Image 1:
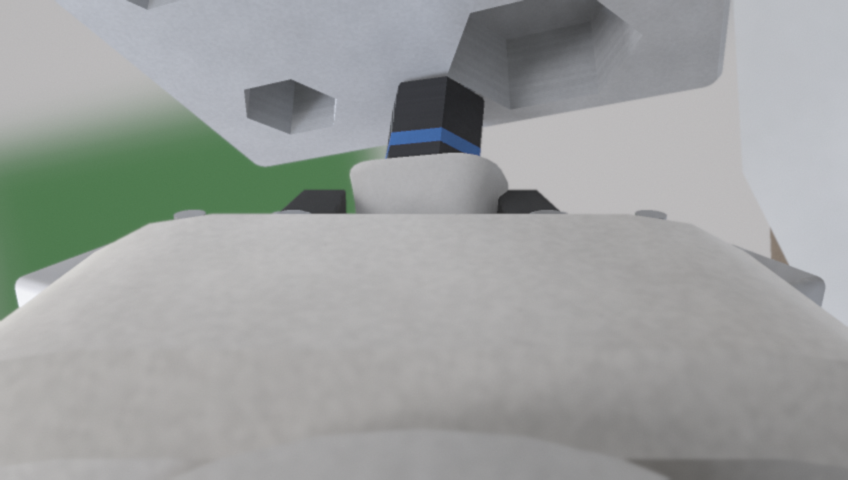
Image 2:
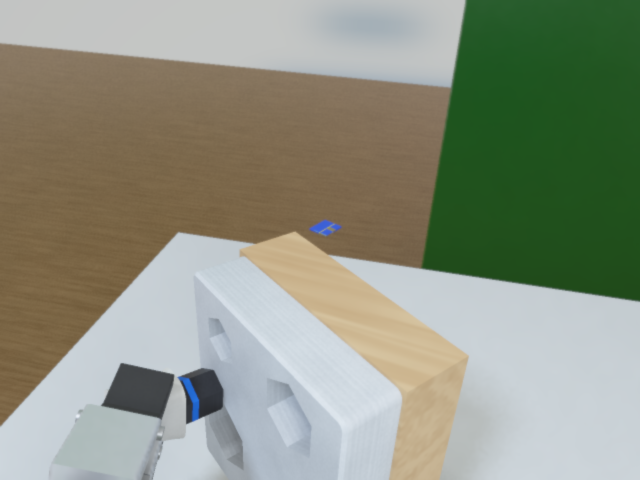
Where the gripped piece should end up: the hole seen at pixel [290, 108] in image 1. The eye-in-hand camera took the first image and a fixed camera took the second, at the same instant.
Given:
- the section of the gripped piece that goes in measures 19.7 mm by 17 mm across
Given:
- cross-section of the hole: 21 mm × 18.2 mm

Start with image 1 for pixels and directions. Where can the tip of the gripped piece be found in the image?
(437, 102)
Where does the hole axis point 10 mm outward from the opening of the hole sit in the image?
(287, 151)
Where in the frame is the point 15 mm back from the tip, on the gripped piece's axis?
(430, 169)
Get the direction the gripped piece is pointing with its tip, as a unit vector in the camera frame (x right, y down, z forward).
[0.11, -0.92, 0.37]
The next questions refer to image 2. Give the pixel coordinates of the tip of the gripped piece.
(213, 387)
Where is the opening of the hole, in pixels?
(219, 340)
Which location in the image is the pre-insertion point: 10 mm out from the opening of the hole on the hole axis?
(196, 350)
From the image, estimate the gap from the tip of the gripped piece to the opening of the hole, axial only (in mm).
1
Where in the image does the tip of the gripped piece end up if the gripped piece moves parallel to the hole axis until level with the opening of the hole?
(215, 386)
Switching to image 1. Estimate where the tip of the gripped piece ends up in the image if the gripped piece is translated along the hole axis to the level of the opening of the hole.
(437, 98)
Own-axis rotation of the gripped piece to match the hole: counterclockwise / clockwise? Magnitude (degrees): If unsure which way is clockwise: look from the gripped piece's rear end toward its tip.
1° clockwise
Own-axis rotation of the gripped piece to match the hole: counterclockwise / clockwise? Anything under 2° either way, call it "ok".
ok
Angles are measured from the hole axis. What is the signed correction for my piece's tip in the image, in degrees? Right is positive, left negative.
-6°
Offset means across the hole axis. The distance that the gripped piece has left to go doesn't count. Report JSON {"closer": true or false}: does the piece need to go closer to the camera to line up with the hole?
{"closer": false}
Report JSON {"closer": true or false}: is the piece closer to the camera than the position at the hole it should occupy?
{"closer": true}
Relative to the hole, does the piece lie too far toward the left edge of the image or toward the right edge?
It lies too far toward the right edge.
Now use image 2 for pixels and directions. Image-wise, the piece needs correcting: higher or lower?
Higher
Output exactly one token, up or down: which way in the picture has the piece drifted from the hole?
down
